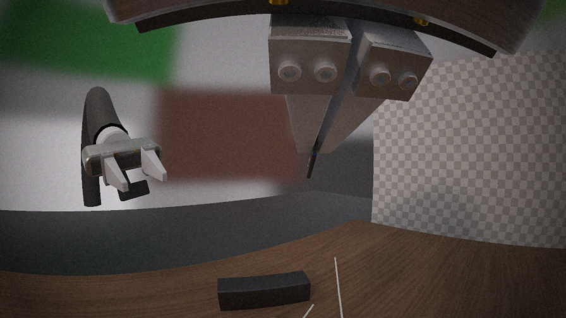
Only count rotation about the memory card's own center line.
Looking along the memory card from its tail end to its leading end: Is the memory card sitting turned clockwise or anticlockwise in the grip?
clockwise
